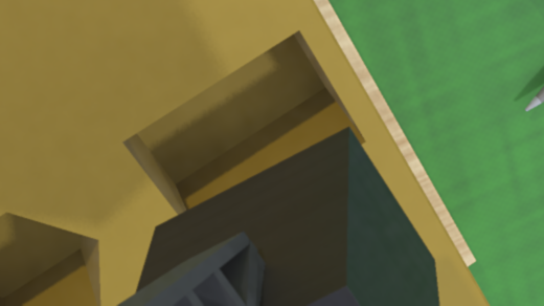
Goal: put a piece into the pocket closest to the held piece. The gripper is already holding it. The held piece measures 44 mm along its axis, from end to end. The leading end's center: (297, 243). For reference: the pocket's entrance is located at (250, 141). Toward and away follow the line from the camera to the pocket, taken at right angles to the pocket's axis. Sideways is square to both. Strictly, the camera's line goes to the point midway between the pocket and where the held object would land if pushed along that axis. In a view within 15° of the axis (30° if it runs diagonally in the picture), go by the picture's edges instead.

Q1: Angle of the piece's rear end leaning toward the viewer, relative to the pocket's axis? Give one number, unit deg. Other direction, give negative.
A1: 12
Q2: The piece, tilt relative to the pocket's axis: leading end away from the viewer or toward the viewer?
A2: Away
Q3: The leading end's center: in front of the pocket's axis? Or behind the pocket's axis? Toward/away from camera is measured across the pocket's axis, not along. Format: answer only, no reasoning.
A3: In front
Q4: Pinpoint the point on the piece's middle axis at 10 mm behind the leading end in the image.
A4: (294, 277)
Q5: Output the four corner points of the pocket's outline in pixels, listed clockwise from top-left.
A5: (122, 142), (299, 30), (366, 141), (203, 248)
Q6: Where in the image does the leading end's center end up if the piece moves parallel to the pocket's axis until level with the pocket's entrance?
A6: (239, 140)
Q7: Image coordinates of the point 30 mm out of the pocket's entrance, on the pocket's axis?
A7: (300, 228)
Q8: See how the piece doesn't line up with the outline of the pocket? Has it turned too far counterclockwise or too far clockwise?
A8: counterclockwise
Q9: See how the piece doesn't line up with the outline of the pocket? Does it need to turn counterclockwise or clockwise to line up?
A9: clockwise
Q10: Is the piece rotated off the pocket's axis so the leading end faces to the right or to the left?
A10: Right
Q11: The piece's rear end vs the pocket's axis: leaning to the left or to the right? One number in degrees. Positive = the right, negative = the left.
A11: -18
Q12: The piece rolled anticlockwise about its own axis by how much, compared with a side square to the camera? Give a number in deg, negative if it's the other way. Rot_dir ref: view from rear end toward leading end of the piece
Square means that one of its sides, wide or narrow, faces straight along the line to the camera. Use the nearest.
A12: 35
